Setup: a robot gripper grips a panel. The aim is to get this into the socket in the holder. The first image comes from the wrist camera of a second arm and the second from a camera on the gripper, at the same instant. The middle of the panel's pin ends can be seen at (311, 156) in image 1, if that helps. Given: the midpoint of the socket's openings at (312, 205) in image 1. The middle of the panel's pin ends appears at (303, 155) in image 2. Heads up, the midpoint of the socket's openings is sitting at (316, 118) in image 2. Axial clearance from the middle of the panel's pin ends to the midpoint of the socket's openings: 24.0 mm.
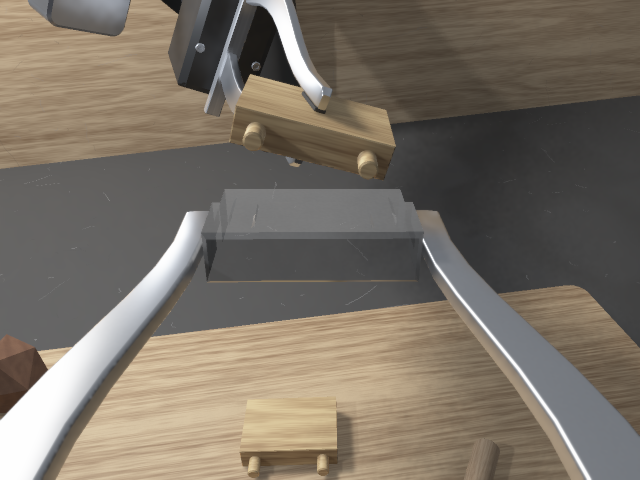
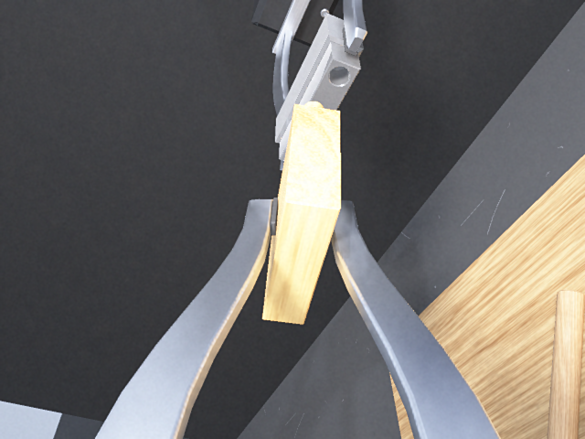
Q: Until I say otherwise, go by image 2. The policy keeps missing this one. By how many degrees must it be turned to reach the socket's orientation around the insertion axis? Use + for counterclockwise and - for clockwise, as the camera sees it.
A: -14°
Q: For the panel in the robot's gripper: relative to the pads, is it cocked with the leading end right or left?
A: right
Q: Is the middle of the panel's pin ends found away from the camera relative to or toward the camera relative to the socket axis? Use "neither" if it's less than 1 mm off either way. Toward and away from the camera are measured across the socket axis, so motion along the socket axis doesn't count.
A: toward
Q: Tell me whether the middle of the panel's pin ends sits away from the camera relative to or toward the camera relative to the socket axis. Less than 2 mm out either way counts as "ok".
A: toward
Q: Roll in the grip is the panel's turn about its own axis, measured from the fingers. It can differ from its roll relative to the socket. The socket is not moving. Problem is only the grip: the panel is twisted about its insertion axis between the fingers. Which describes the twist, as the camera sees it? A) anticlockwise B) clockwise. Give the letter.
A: B
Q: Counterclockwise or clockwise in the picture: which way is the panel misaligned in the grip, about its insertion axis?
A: clockwise
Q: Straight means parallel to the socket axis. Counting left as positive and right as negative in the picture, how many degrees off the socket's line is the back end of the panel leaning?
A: 3°
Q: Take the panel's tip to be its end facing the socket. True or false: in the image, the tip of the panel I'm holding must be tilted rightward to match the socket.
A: False
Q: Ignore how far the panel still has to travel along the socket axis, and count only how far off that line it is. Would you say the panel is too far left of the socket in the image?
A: Yes
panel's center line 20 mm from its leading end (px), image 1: (313, 134)
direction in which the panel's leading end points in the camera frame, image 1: [-0.02, 0.53, -0.85]
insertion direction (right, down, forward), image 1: [0.01, 0.49, -0.87]
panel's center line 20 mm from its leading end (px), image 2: (300, 197)
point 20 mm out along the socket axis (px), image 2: (318, 153)
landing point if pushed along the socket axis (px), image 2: (302, 112)
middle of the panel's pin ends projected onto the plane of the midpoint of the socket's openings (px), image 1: (311, 187)
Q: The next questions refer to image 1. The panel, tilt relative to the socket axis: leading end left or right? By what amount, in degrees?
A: left, 2 deg
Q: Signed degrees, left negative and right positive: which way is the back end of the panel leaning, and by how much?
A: +2°
